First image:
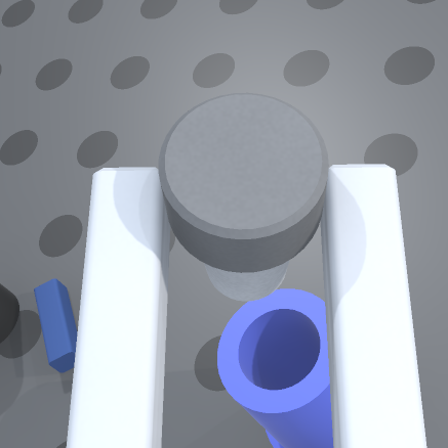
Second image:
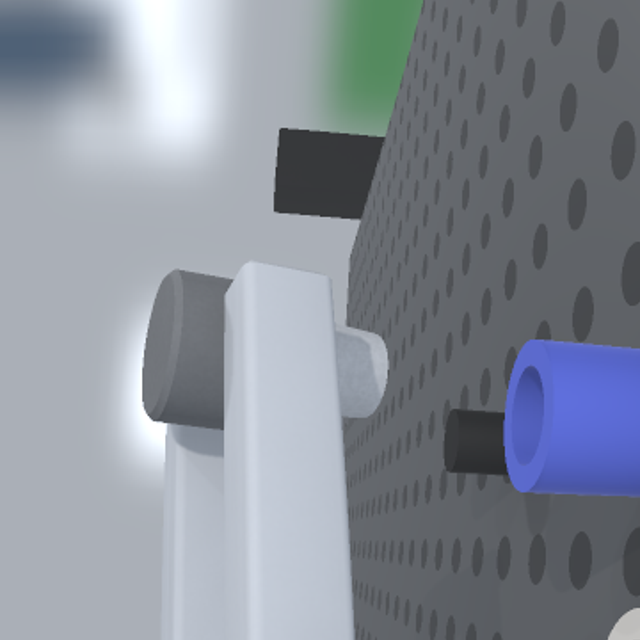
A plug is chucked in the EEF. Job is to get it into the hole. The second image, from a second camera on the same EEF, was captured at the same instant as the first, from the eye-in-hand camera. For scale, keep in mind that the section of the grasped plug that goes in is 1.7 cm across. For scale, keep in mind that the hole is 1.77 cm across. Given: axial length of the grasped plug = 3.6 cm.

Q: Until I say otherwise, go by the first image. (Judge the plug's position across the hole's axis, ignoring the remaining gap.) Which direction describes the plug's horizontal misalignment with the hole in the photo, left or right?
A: Right
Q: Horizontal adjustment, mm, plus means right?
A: -3 mm
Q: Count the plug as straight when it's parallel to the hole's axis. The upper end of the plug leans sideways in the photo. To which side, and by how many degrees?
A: Right, 19°
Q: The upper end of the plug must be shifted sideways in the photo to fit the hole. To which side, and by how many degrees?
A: Left, 19°
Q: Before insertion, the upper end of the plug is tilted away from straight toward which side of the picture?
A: Right
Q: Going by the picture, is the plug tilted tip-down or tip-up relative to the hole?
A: tip-up
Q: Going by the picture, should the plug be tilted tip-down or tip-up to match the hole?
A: tip-down
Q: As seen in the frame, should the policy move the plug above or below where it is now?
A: Below
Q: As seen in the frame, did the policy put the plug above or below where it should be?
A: Above
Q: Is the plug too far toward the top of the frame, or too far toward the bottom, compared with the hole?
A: Too far toward the top
